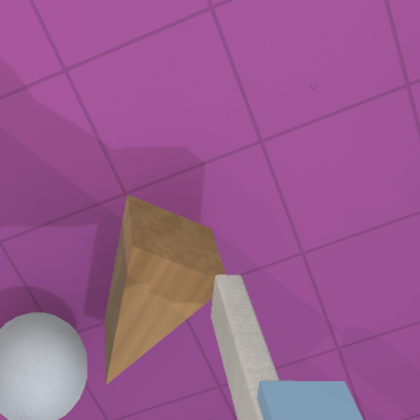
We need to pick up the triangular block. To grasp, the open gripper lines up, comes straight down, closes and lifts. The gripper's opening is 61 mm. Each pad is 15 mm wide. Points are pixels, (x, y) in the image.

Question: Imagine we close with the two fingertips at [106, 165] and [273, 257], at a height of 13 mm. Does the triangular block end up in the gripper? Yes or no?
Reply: No
